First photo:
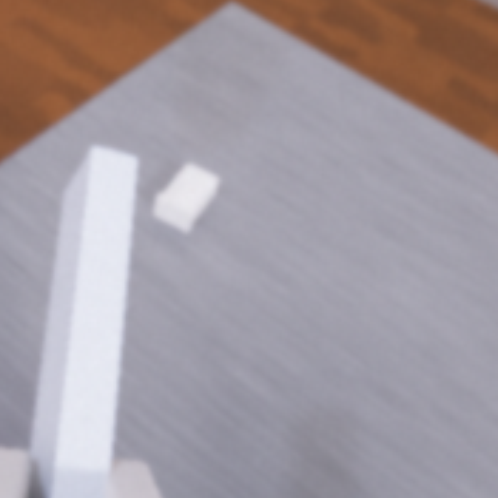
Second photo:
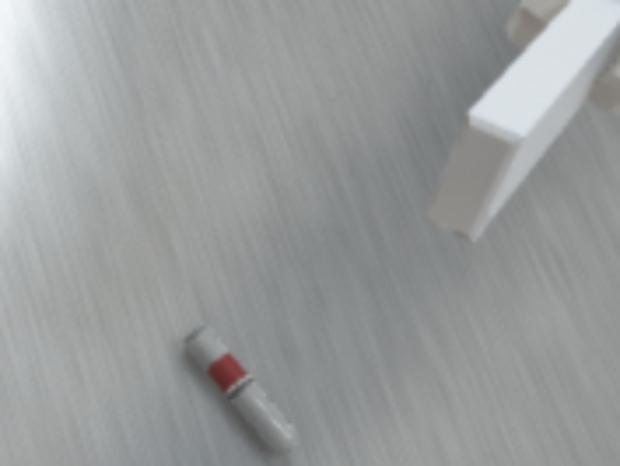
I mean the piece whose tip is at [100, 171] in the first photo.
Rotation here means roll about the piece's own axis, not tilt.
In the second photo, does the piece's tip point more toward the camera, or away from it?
Toward

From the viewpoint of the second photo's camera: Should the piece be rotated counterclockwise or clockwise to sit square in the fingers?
Clockwise
